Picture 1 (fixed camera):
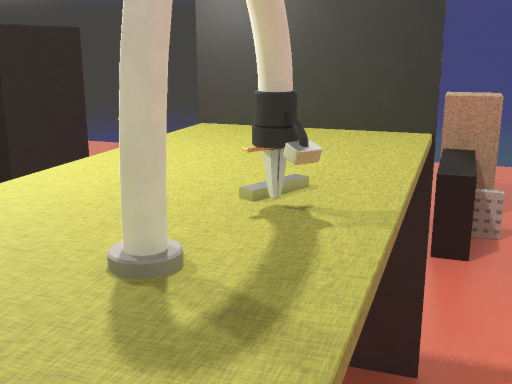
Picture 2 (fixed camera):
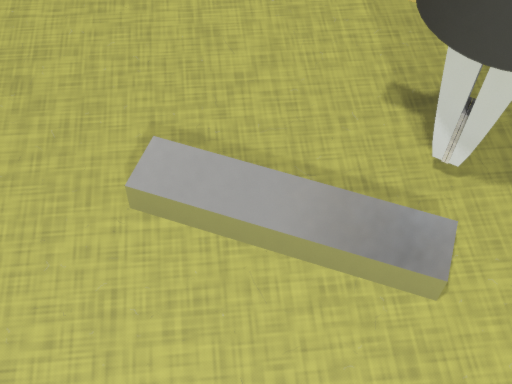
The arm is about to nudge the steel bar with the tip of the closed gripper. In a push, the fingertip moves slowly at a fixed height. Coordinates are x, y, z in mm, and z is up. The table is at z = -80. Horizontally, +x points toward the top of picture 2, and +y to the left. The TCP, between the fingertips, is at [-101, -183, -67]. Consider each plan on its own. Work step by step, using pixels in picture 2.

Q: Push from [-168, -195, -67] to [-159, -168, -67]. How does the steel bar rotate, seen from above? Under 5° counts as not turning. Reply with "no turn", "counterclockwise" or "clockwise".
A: Center of mass: [288, 214]
Path: [502, 271] to [438, 252]
The line of the push goes through the center of mass.
That leaves almost no lever to turn it.
Answer: no turn

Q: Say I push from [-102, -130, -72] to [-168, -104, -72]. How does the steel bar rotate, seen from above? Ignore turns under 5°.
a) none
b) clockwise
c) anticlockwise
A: Center of mass: [288, 214]
Path: [340, 160] to [293, 275]
Looking along the push, its line passes 13 mm left of the center of mass.
Pushing on the left turns it clockwise.
Answer: b

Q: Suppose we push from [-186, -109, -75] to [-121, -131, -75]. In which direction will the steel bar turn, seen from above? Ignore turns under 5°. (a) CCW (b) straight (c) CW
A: Center of mass: [288, 214]
Path: [307, 314] to [345, 192]
Looking along the push, its line passes 22 mm right of the center of mass.
Pushing on the right turns it counterclockwise.
Answer: a

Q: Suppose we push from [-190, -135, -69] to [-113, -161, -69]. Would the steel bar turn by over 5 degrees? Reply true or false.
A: Center of mass: [288, 214]
Path: [372, 318] to [407, 173]
Looking along the push, its line passes 48 mm right of the center of mass.
Pushing on the right turns it counterclockwise.
Answer: true

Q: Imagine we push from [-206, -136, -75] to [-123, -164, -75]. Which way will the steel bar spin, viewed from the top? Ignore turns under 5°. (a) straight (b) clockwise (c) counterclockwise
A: Center of mass: [288, 214]
Path: [375, 361] to [413, 196]
Looking along the push, its line passes 54 mm right of the center of mass.
Pushing on the right turns it counterclockwise.
Answer: c
